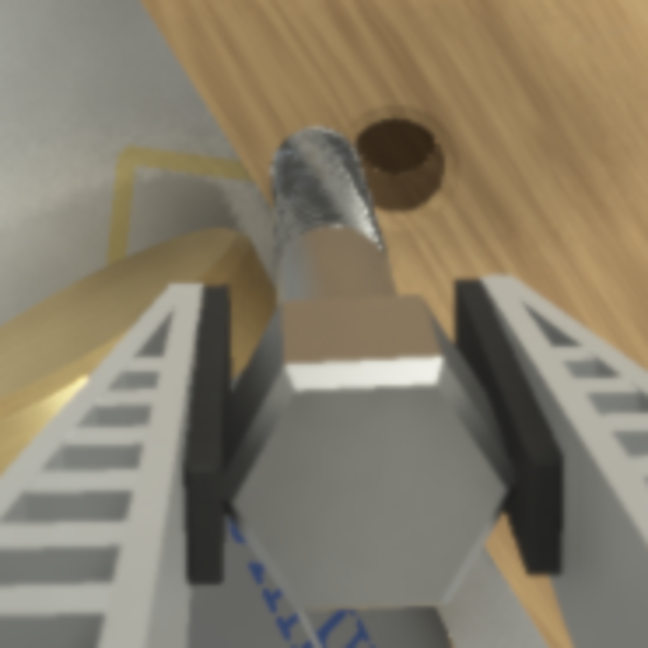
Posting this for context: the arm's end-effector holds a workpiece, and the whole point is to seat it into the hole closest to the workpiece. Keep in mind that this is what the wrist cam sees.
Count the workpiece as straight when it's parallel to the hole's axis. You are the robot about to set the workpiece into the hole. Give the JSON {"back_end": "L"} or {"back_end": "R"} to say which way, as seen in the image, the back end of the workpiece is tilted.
{"back_end": "R"}
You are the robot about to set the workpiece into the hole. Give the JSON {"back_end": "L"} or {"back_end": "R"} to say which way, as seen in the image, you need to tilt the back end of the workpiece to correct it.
{"back_end": "L"}
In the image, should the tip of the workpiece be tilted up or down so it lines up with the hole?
down
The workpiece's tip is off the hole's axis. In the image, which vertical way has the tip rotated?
Up
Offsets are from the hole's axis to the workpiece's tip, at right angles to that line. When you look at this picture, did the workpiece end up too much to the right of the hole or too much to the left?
left
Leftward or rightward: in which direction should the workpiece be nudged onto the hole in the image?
Rightward
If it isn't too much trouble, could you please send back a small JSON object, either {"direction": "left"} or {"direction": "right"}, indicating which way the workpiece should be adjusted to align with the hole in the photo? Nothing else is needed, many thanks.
{"direction": "right"}
